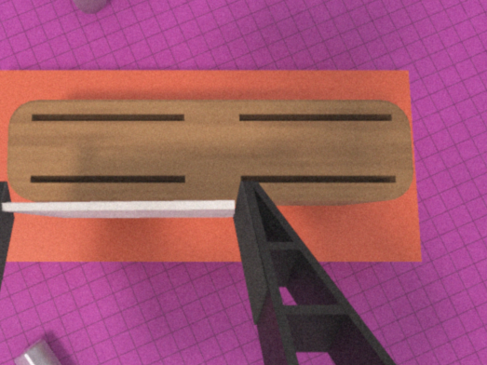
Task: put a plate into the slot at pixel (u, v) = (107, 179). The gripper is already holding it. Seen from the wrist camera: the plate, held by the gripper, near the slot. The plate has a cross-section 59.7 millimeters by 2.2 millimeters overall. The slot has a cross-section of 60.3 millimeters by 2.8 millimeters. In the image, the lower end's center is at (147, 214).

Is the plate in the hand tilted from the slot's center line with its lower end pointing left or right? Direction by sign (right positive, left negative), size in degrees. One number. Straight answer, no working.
11
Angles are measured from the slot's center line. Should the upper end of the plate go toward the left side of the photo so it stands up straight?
No
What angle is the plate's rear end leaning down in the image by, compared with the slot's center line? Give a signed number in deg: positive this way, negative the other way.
-1
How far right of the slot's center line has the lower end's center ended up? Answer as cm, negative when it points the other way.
1.46
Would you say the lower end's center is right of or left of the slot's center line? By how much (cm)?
Right, 1.46 cm
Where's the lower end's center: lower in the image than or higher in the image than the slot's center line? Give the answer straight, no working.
Lower
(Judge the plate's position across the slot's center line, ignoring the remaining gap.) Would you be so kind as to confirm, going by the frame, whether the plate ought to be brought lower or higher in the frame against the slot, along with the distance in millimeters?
Higher, 14.2 mm
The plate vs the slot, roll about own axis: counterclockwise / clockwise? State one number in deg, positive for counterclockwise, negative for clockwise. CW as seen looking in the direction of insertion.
0
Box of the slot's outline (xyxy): [30, 175, 185, 182]
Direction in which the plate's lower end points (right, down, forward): [0.20, 0.14, 0.97]
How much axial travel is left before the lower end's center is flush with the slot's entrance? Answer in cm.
Can't tell exactly when looking along the axis: about 0.80 to 3.00 cm. A side view would settle it.
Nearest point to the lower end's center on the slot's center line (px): (106, 174)
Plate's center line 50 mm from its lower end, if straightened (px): (155, 209)
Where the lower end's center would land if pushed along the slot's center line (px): (145, 215)
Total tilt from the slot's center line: 11°
